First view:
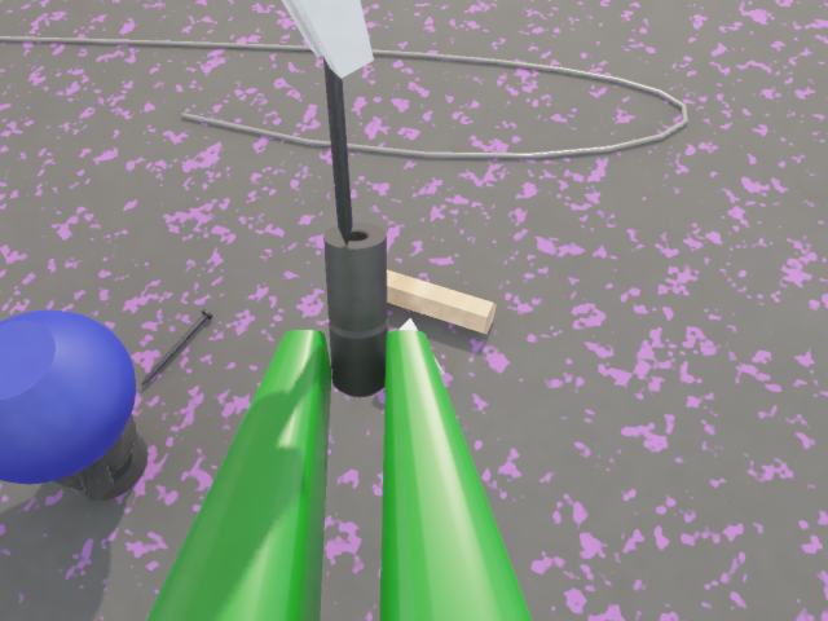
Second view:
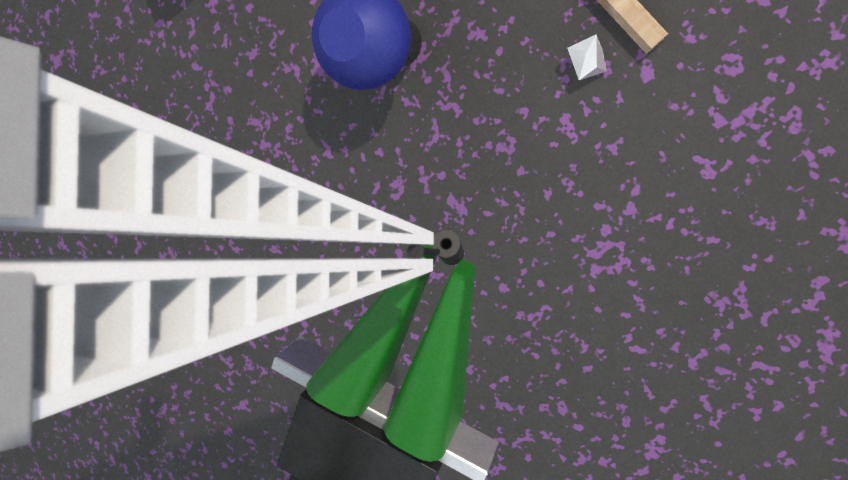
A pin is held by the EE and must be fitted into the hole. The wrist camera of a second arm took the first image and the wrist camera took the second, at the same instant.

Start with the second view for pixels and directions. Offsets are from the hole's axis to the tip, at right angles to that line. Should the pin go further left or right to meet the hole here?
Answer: right
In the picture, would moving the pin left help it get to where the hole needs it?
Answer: No
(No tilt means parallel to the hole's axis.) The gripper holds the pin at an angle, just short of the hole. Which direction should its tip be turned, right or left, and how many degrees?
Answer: Left, 4 degrees
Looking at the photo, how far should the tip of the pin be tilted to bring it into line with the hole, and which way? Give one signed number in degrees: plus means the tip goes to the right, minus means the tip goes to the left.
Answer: -4°
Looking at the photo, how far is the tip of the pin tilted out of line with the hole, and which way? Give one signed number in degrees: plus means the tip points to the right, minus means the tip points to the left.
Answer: 4°
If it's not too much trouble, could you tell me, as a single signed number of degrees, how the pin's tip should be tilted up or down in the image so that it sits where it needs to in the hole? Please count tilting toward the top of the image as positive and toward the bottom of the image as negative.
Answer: -7°
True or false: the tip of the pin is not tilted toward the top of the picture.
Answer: False
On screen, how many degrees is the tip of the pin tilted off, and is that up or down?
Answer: 7°, up
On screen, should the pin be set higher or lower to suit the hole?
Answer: higher
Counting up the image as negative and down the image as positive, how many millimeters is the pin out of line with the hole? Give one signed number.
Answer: +2.4 mm
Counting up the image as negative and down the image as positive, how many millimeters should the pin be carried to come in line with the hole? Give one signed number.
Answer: -2.4 mm
